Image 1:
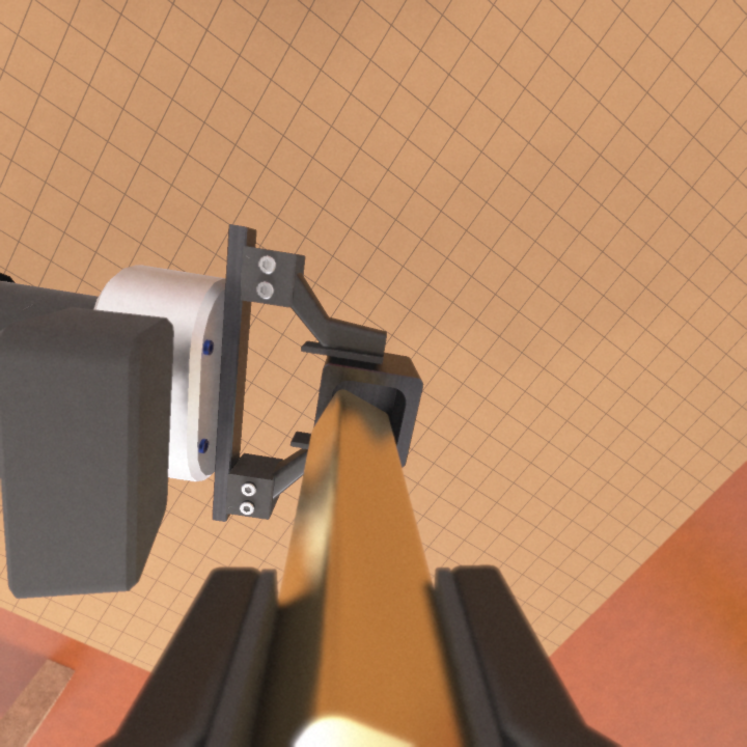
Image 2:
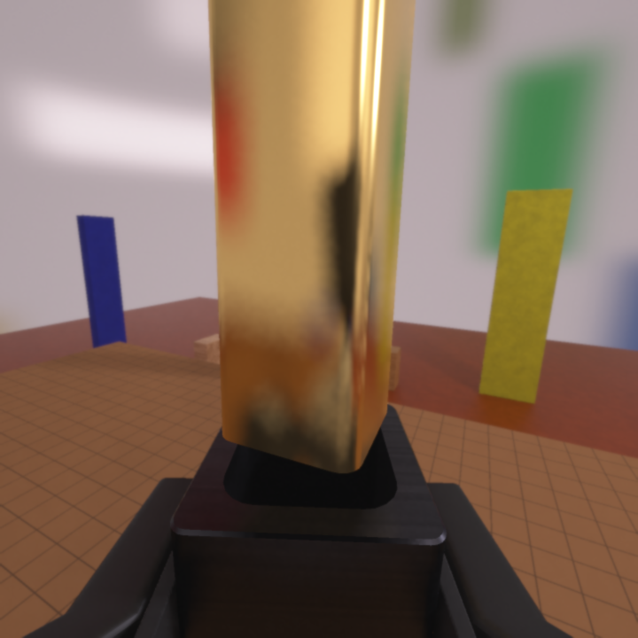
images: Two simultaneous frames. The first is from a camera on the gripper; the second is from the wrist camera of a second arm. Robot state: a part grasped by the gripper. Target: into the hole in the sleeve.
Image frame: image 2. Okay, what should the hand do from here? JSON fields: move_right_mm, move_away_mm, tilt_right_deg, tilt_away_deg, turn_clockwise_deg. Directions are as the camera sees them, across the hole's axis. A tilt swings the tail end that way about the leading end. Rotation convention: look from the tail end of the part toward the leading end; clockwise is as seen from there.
{"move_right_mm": 0.3, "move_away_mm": 5.1, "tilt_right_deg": 0, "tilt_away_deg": -2, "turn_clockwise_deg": -22}
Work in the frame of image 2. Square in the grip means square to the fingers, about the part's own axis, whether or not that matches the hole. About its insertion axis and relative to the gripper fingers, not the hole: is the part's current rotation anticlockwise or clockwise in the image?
clockwise
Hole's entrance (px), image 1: [365, 418]
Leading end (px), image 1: [350, 425]
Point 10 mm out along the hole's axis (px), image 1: [366, 431]
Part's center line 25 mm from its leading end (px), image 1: [351, 466]
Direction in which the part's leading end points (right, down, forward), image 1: [-0.06, -0.27, 0.96]
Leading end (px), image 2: [311, 419]
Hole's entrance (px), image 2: [312, 448]
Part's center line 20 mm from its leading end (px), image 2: [314, 280]
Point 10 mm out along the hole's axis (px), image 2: [313, 392]
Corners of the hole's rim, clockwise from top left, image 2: [252, 408], [376, 412], [405, 511], [212, 503]
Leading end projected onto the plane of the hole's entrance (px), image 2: [309, 469]
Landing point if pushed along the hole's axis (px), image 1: [350, 416]
